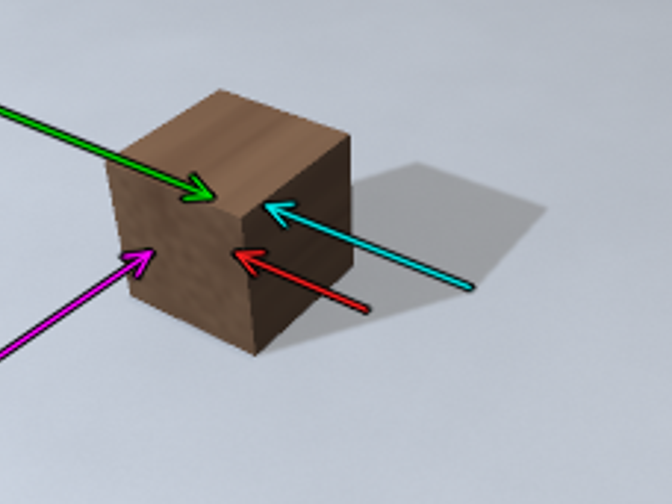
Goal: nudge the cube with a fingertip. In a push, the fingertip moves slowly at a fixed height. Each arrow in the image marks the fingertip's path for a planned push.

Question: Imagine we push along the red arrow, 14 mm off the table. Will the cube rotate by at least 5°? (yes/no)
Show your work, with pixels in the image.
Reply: The push goes from (366, 309) to (237, 253).
In the image, it goes mostly left.
The center of mass is at (237, 217). Projected to the push's height, it's at (236, 211).
The push's line passes below the center of mass.
Pushing left, below the center of mass, turns it clockwise.
Answer: yes
